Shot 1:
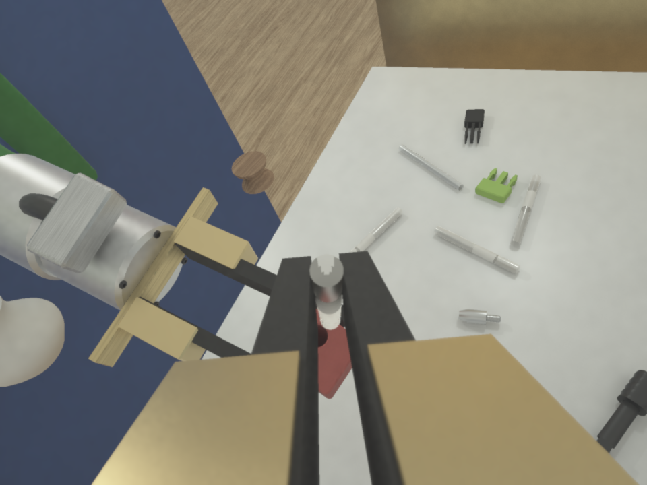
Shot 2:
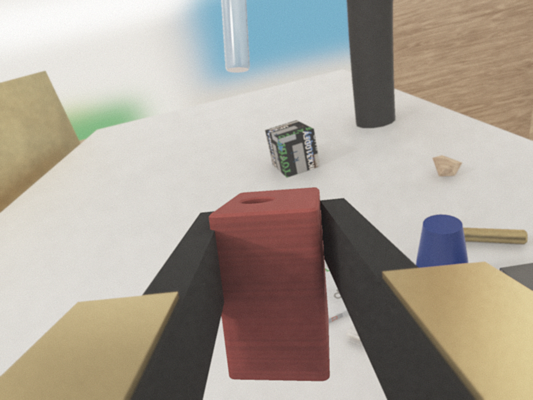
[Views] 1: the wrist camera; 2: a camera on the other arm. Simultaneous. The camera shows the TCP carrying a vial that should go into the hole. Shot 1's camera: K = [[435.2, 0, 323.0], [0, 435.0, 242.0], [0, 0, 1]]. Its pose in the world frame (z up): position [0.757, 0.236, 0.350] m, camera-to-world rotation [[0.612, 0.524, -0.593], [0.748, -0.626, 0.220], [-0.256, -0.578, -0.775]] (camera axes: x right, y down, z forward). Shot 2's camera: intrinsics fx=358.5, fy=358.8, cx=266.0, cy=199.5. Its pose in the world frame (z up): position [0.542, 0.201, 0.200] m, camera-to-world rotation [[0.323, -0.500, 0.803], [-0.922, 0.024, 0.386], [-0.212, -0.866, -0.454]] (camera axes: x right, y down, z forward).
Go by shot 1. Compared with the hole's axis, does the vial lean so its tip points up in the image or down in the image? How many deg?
3° up
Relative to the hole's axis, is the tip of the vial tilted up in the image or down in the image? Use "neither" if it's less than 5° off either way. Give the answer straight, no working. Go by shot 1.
neither
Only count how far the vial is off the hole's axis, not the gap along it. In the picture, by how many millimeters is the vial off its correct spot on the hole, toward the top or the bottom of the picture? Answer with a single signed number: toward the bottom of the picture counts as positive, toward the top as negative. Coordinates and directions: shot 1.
+1 mm
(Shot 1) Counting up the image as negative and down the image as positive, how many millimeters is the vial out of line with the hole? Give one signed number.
+1 mm
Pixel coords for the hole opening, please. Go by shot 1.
(316,335)
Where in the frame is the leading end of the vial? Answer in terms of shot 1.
(330,319)
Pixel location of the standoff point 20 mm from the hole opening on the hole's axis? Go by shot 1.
(314,328)
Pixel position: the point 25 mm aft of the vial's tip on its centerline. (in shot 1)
(329,309)
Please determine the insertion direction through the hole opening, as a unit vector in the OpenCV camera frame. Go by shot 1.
[0.04, 0.38, 0.93]
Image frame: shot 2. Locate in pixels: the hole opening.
(257,200)
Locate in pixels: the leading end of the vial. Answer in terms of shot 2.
(237,69)
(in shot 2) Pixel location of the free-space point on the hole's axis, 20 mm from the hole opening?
(251,143)
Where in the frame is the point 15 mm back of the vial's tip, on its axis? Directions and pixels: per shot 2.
(235,25)
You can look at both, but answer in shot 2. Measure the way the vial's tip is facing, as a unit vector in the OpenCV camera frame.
[0.05, 0.99, 0.13]
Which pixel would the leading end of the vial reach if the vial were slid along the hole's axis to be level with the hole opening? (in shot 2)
(251,196)
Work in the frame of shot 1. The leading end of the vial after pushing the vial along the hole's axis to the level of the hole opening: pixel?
(332,338)
